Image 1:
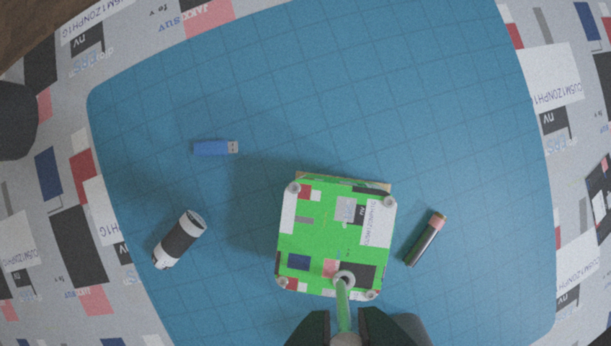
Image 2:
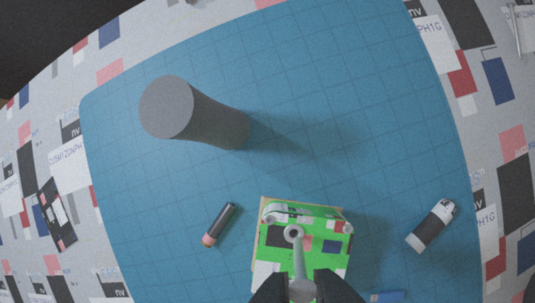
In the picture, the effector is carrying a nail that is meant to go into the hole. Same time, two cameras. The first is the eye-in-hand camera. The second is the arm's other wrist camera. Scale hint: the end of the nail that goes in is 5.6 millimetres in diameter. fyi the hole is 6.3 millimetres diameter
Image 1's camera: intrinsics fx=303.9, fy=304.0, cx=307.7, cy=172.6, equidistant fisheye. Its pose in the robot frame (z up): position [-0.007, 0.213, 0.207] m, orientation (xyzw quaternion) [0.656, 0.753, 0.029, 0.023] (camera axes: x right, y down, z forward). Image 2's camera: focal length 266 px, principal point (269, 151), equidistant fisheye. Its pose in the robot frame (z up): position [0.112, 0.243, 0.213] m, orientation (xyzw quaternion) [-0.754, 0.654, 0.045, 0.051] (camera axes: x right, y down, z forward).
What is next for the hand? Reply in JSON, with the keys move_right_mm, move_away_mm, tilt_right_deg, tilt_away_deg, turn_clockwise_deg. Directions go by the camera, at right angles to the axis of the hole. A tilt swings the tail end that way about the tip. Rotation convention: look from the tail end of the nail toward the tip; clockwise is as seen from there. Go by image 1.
{"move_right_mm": 2.0, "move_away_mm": 1.6, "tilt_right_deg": -2, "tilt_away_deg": 2, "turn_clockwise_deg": 0}
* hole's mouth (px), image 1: (343, 281)
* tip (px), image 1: (340, 278)
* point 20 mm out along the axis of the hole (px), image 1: (344, 297)
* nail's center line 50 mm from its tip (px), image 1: (344, 322)
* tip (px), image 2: (297, 236)
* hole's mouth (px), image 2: (294, 233)
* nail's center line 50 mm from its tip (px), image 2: (300, 272)
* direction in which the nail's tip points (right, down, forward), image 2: [0.07, -0.03, 1.00]
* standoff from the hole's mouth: 0.000 m
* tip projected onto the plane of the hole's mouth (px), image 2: (297, 236)
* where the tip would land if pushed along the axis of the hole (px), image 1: (340, 278)

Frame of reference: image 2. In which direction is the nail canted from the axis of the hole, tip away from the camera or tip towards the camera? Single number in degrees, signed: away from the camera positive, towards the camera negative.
-1.3

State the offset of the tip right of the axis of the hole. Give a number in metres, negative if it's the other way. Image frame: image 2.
0.002
